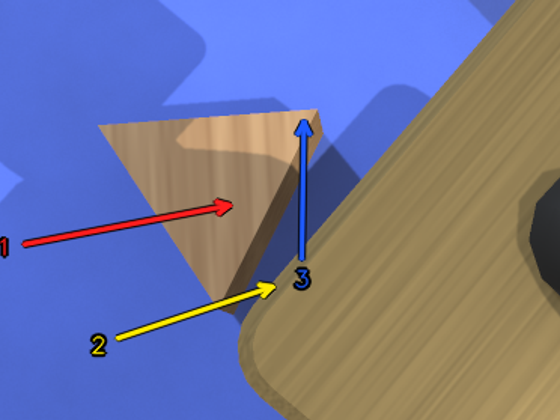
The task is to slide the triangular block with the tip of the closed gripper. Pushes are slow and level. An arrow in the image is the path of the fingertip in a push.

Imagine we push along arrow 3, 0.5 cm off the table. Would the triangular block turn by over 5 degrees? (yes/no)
yes

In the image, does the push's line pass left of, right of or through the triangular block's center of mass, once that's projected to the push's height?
Right of it

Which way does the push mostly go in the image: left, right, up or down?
up

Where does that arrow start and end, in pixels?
From [301, 258] to [303, 122]
